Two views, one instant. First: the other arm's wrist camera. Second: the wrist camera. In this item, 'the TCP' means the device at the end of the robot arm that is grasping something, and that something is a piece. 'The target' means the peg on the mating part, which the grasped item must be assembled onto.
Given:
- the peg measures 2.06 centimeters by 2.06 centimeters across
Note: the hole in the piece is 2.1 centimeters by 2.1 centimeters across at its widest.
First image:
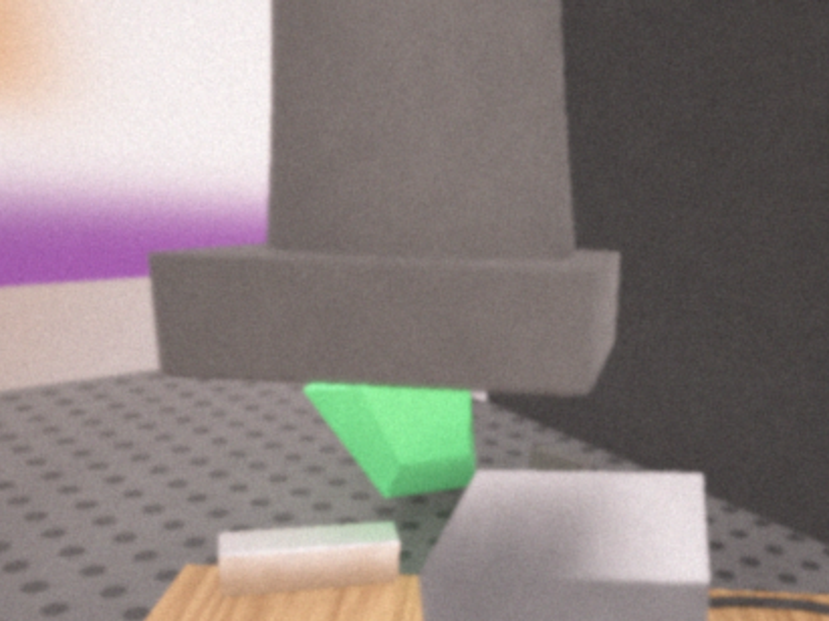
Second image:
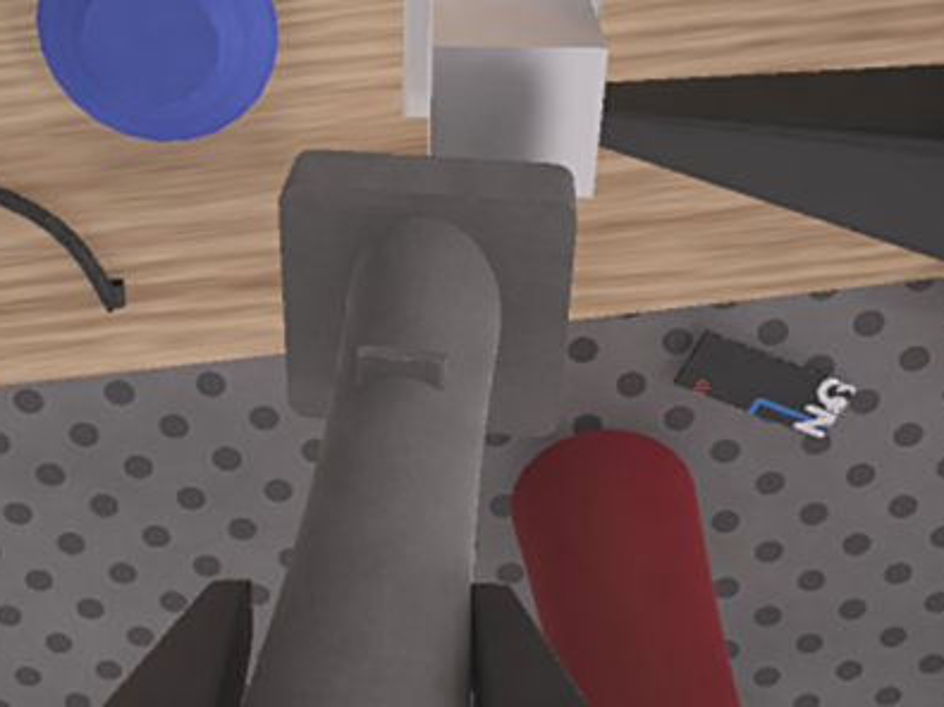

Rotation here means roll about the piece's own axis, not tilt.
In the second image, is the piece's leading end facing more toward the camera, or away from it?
away
